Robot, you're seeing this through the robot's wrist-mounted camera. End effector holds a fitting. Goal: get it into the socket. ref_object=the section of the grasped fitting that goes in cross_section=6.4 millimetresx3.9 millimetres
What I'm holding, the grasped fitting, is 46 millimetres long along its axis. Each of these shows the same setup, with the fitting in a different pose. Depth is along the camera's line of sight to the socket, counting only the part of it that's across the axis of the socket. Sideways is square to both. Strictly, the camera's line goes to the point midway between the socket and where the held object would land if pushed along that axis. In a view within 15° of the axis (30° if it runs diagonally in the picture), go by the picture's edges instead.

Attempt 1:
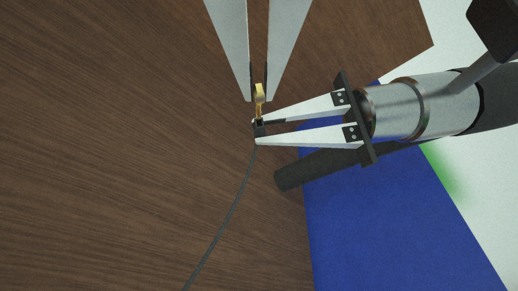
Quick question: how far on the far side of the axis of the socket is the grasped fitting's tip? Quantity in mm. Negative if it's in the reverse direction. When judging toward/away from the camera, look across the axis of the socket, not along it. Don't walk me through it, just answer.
6
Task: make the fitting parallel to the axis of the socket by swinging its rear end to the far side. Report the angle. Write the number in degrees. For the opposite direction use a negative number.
0
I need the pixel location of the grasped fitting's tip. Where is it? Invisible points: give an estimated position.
[258, 116]
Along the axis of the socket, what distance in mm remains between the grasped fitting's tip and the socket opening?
2 mm

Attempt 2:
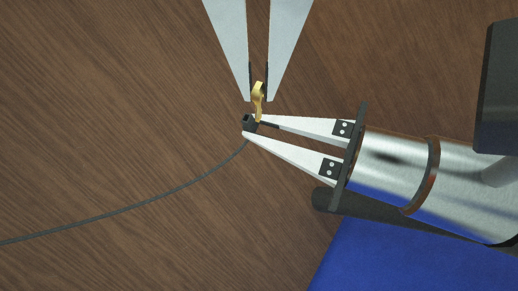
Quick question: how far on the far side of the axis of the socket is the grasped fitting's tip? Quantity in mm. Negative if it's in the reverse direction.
-15
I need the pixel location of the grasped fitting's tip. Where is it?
[258, 119]
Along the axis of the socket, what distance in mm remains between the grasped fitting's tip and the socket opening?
10 mm

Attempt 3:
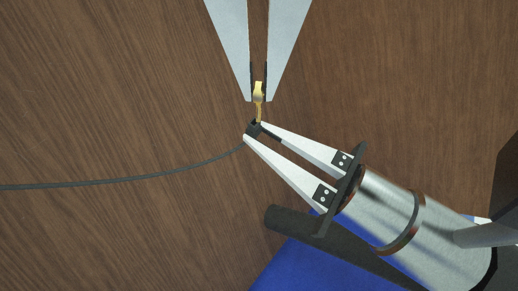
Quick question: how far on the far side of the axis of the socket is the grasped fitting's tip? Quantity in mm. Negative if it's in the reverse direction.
-1
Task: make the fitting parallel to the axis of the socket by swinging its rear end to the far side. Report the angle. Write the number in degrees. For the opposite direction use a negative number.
-1
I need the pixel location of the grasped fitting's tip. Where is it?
[258, 119]
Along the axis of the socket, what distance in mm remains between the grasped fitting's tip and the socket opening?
7 mm

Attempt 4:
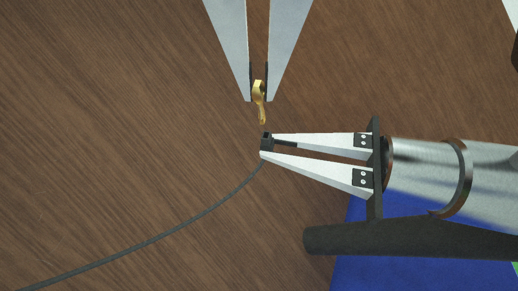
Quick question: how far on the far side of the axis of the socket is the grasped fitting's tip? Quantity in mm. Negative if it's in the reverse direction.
4
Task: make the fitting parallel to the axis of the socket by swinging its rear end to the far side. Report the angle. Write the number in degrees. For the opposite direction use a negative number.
2
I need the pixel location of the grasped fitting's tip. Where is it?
[262, 122]
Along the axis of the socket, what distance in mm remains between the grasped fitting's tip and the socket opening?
15 mm

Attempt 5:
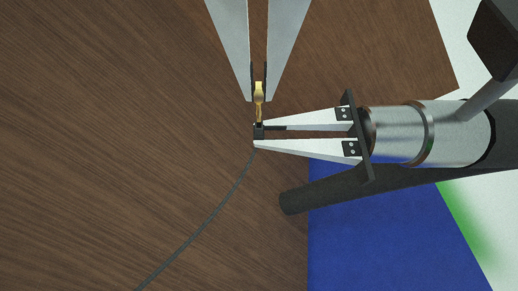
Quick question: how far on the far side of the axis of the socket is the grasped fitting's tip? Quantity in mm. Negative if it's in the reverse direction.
0
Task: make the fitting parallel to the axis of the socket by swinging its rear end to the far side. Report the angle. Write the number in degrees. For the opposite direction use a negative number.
0
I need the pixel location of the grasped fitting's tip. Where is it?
[258, 119]
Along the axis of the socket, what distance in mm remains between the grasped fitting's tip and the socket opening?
9 mm

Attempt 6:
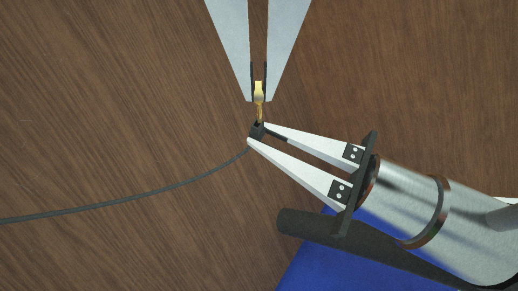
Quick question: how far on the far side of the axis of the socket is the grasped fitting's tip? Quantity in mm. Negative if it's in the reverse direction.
3
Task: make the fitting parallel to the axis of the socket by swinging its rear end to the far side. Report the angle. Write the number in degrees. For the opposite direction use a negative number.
-1
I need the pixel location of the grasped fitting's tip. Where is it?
[259, 120]
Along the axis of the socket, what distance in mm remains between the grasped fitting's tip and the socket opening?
0 mm
